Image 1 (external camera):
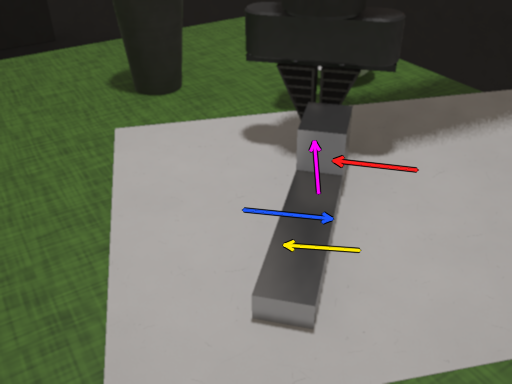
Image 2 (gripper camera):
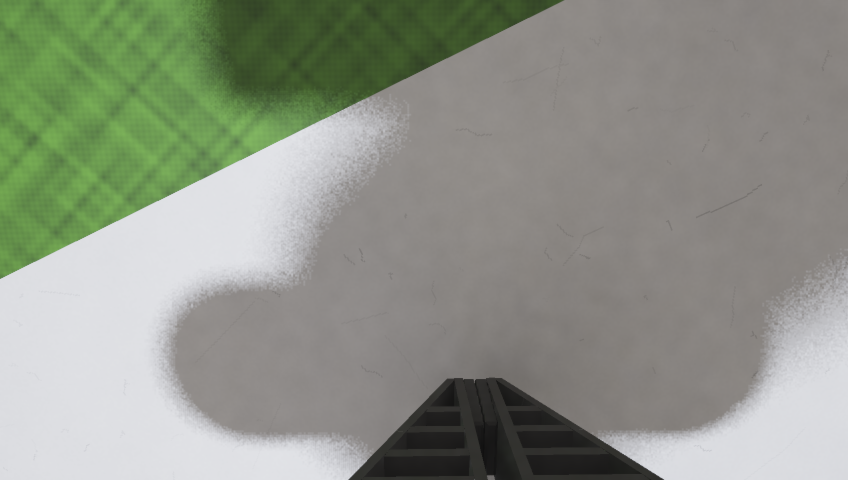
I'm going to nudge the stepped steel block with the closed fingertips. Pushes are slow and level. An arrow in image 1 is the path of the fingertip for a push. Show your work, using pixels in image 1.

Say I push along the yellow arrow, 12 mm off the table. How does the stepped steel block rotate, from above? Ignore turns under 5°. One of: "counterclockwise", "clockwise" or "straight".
Center of mass: (315, 187)
Path: (358, 250) to (285, 245)
Looking along the push, its line passes 57 mm left of the center of mass.
Pushing on the left turns it clockwise.
Answer: clockwise
